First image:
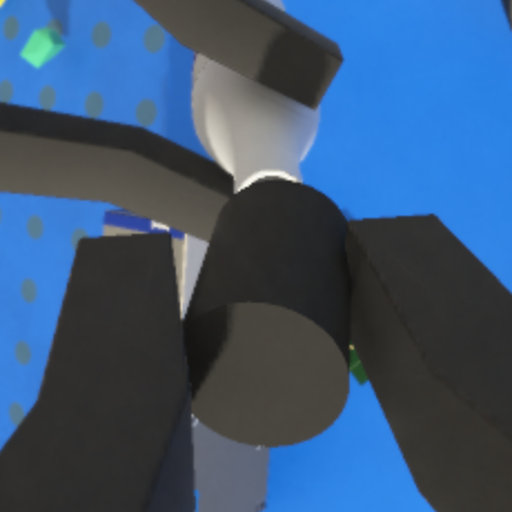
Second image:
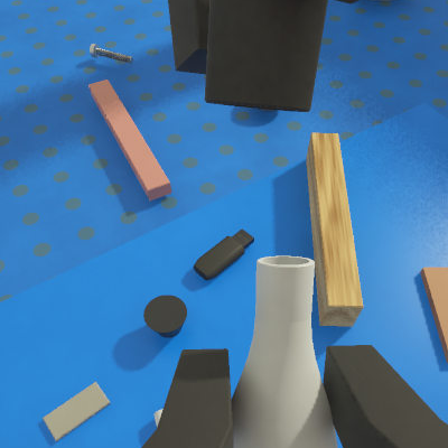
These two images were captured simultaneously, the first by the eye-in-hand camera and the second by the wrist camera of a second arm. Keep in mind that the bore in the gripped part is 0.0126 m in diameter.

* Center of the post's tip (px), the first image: [271, 201]
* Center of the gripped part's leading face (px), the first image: [281, 240]
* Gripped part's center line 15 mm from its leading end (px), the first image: [269, 312]
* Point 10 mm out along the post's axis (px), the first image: [276, 233]
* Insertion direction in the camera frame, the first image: [0.03, -0.39, 0.92]
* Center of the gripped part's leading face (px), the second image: [257, 107]
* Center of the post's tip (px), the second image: [285, 260]
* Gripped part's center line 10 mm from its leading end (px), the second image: [265, 29]
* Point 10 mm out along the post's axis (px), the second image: [287, 204]
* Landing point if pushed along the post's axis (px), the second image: [254, 264]
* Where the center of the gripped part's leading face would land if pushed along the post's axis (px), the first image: [267, 158]
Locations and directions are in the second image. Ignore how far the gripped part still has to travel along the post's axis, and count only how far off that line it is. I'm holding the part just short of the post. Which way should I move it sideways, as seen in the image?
Right.
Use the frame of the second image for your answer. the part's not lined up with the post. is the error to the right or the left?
to the left
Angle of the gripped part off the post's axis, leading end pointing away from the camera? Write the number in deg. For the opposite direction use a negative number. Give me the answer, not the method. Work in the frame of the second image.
7.7
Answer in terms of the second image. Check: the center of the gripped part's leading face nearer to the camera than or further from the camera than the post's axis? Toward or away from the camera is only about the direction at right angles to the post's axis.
Nearer
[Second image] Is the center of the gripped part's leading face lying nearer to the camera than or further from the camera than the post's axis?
Nearer
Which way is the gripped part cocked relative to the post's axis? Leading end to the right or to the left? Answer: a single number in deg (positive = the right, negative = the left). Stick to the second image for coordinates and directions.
-6.2
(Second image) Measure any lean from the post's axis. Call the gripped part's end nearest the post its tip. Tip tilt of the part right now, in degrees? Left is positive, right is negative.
+6.2°
